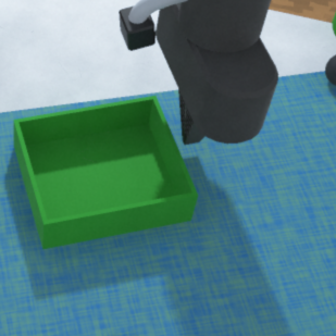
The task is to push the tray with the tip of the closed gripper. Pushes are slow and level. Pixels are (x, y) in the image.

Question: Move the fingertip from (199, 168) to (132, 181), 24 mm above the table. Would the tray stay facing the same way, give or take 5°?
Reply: No
